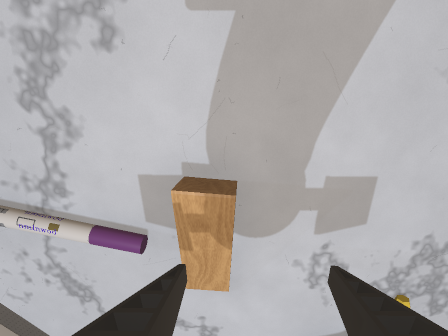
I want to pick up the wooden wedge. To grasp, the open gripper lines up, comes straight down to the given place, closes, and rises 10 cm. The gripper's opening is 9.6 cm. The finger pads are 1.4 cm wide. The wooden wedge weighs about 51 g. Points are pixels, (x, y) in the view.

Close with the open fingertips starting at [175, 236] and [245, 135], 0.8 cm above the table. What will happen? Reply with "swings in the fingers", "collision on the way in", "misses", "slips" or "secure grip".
collision on the way in
